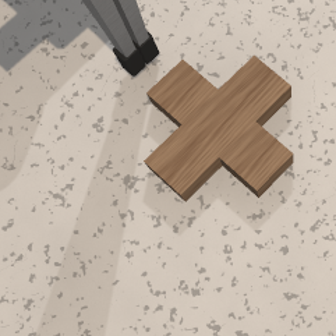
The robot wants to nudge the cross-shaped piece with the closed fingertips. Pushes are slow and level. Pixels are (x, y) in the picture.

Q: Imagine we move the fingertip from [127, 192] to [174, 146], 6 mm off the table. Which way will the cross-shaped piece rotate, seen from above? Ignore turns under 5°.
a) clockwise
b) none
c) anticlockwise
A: a
